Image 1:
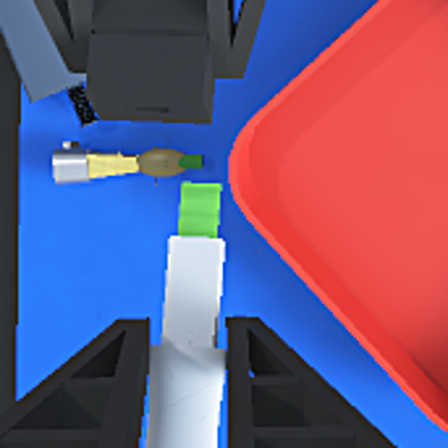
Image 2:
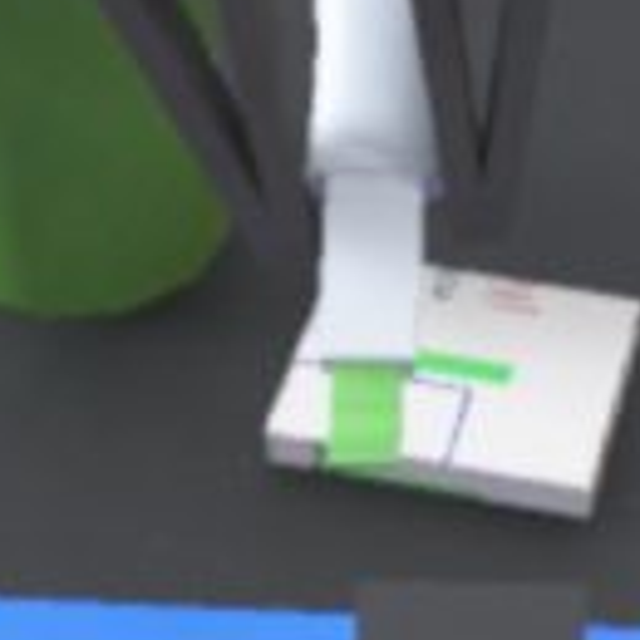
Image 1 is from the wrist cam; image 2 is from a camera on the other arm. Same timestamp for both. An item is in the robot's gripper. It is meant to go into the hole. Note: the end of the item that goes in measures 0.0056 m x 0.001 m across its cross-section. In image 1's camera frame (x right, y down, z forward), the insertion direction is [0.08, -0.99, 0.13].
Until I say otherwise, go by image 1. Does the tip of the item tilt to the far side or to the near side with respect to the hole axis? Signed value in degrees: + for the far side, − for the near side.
0
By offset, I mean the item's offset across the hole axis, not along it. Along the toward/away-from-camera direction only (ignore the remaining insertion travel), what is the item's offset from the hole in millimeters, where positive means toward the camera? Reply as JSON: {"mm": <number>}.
{"mm": 2.5}
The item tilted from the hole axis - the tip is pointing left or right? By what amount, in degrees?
0°
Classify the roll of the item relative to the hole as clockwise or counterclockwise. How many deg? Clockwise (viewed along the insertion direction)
Can't tell exactly from this view: somewhere between 4° clockwise and 27° counterclockwise. A closer look or another angle would help.
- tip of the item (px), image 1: (201, 183)
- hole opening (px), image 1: (149, 110)
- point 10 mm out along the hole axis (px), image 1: (144, 178)
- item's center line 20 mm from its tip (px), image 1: (190, 324)
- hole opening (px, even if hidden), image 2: (474, 607)
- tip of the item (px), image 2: (364, 465)
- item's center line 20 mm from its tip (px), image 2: (373, 223)
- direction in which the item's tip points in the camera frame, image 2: [-0.02, 0.96, -0.26]
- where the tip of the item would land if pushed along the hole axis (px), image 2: (359, 600)
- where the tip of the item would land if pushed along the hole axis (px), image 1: (207, 110)
